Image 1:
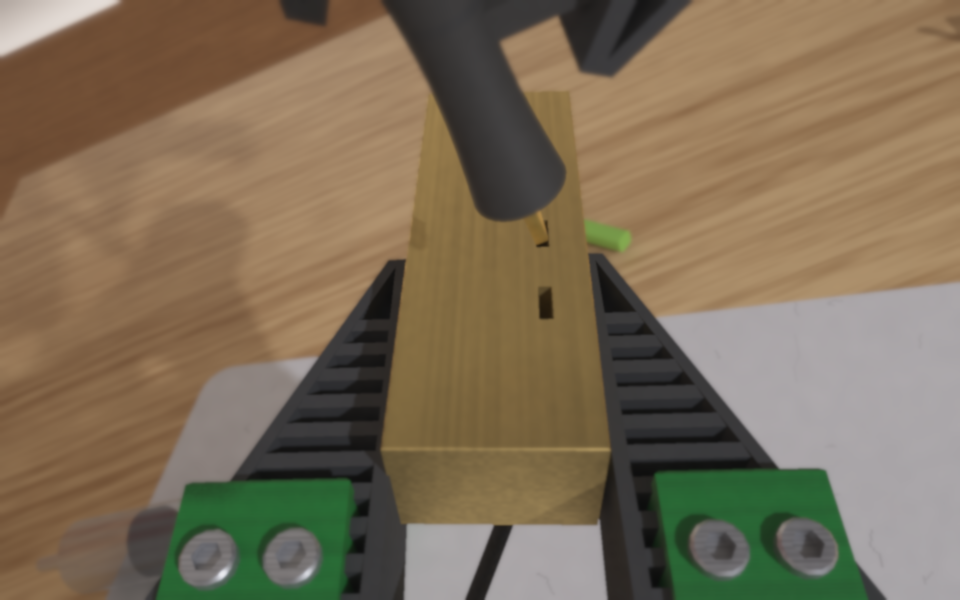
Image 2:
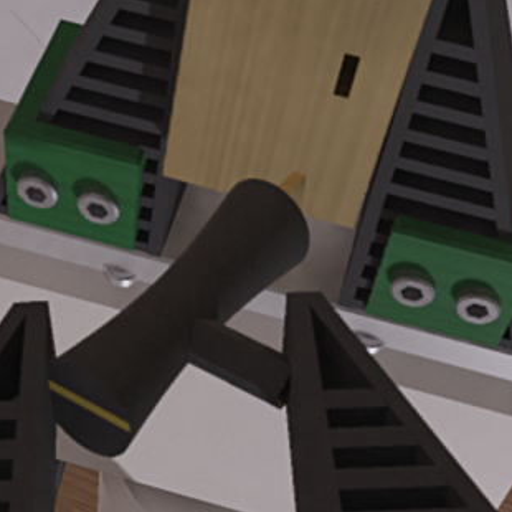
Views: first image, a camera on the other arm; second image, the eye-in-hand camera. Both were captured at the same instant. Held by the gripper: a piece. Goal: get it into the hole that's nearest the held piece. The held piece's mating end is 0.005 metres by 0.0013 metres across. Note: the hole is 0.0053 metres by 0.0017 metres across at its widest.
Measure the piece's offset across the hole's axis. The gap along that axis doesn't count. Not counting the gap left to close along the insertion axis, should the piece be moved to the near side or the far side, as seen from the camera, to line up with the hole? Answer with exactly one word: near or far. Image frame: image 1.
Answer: far
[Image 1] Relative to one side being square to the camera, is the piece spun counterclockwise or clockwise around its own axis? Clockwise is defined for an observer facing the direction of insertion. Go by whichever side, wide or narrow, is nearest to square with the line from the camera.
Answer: Clockwise
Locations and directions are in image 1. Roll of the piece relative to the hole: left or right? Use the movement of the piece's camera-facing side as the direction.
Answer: Right
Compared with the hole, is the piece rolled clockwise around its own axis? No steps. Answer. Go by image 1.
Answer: No
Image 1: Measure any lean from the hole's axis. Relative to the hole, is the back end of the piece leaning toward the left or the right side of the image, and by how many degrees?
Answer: Toward the left side, 20 degrees
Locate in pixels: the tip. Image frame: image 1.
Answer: (538, 227)
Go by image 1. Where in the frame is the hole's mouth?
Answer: (545, 302)
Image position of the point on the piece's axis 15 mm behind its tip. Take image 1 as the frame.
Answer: (482, 105)
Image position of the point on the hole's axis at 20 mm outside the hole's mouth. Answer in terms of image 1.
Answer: (551, 163)
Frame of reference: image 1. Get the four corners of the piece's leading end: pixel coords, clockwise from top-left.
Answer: (528, 215), (540, 210), (549, 240), (536, 245)
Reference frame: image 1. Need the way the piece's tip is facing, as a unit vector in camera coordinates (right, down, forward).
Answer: [0.38, 0.64, 0.67]
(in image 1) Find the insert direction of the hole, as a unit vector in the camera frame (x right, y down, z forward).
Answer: [0.04, 0.69, 0.73]
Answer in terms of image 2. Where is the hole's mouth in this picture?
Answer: (346, 76)
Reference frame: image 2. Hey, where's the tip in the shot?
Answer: (298, 192)
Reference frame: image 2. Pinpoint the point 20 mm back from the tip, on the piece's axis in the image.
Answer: (181, 311)
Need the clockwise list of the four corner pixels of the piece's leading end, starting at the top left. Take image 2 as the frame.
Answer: (294, 170), (306, 175), (302, 215), (290, 210)
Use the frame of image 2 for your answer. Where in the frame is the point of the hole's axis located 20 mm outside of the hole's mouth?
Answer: (309, 203)
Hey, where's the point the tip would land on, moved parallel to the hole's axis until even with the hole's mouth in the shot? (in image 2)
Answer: (326, 101)
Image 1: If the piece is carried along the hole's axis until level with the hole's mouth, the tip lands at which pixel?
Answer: (535, 325)
